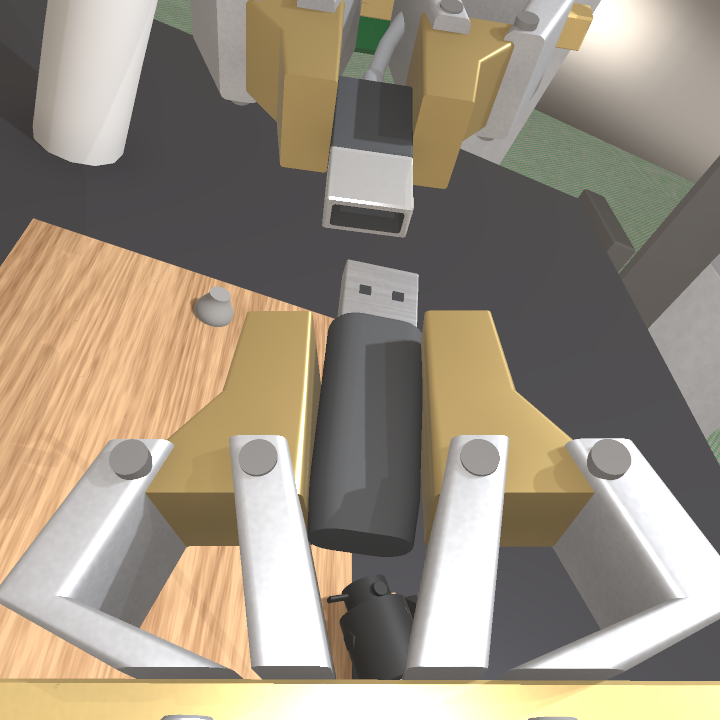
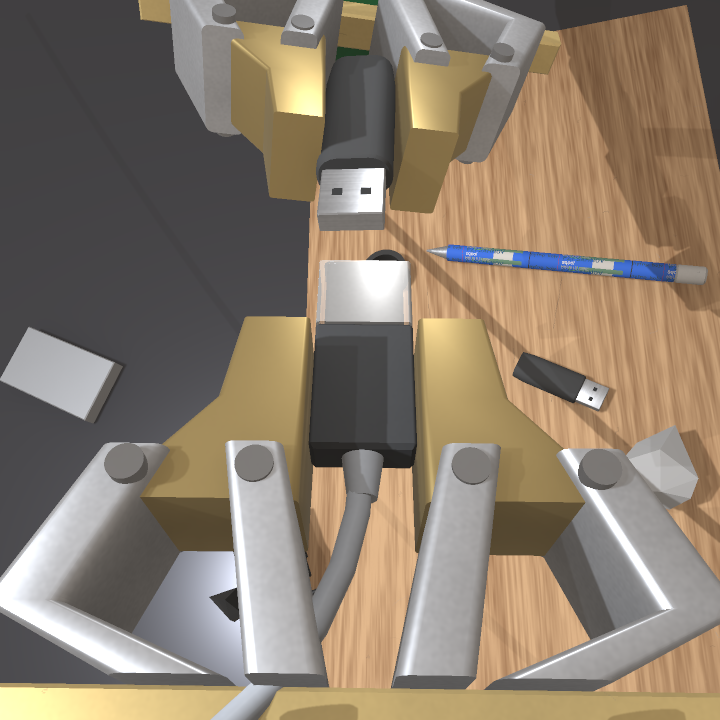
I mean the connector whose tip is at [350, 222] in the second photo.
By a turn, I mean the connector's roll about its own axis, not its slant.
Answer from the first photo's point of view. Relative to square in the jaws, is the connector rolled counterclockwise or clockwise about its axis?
Clockwise
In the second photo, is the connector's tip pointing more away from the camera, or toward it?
Toward
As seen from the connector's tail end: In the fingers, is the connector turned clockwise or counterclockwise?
Clockwise
